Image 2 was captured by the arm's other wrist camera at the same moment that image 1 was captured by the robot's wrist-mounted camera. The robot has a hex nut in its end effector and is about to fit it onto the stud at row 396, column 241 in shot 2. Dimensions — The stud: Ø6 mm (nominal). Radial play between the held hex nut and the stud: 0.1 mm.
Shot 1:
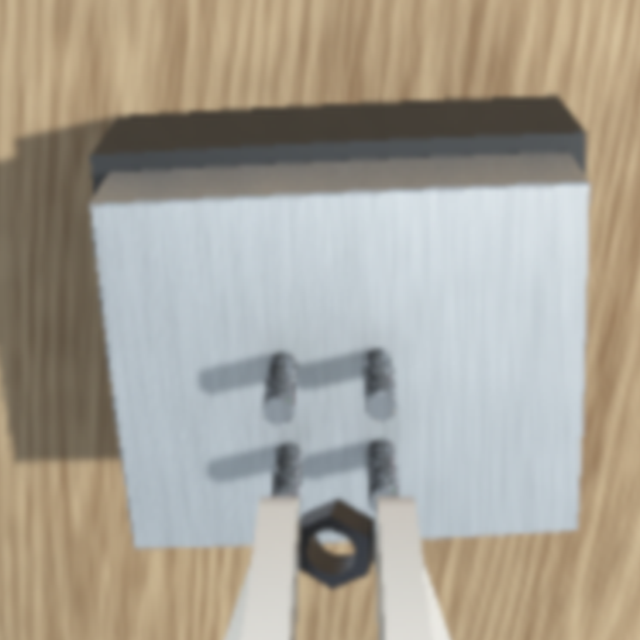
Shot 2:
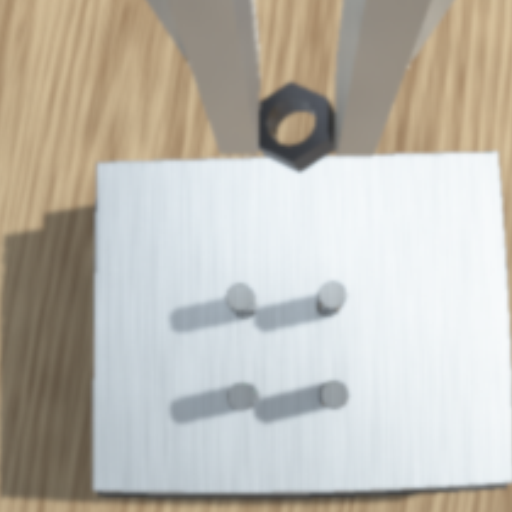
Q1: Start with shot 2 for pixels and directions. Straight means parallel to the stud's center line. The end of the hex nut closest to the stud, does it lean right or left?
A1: It leans right.

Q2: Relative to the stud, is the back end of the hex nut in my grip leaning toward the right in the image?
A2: No

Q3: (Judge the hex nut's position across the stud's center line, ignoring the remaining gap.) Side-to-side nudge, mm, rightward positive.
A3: -11.6 mm

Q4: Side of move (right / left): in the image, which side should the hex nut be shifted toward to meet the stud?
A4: Left

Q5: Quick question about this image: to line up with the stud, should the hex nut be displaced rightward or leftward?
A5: It should be displaced leftward.

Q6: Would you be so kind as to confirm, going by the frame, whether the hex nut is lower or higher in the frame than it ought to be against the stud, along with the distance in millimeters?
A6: Higher, 34.7 mm

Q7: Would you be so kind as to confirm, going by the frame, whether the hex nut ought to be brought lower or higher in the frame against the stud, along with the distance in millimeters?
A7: Lower, 34.7 mm
